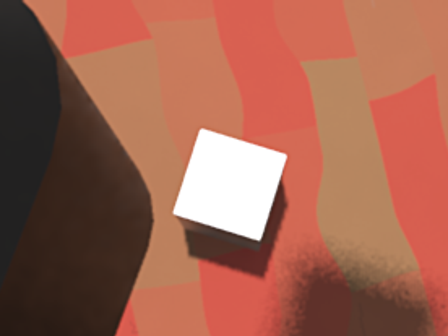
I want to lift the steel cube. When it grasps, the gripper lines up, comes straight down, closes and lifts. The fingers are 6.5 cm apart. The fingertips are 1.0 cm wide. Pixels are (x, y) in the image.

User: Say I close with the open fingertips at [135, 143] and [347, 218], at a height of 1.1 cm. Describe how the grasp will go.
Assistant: It's held firmly, and lifts cleanly.
